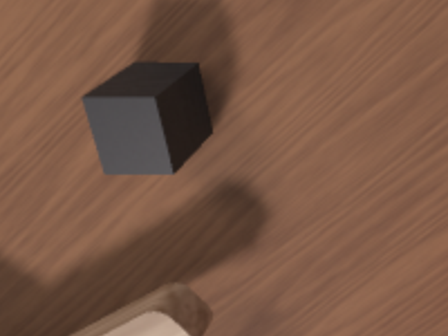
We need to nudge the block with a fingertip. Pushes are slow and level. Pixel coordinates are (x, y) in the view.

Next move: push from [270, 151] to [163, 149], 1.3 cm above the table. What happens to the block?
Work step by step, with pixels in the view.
In the view, it goes mostly left.
The center of mass is at [153, 116].
The push's line passes below the center of mass.
Pushing left, below the center of mass, turns it clockwise.
Answer: It slides, and turns clockwise by about 45° (seen from above).
